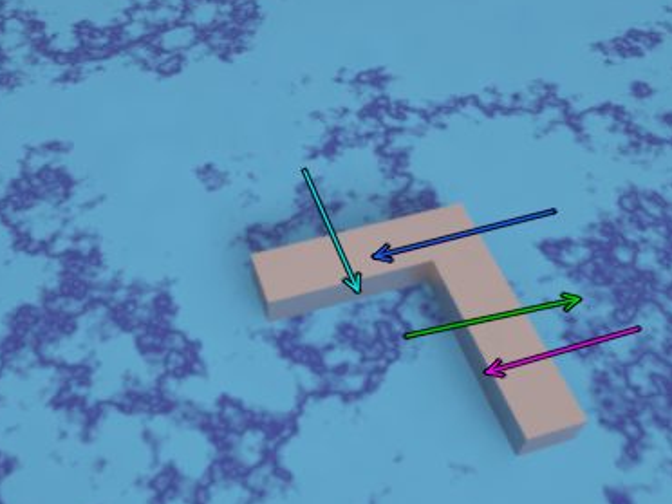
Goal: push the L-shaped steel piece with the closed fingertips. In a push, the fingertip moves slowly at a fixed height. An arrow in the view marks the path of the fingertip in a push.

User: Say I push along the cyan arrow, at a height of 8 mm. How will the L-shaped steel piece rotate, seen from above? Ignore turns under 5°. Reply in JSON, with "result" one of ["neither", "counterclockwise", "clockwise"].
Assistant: {"result": "counterclockwise"}
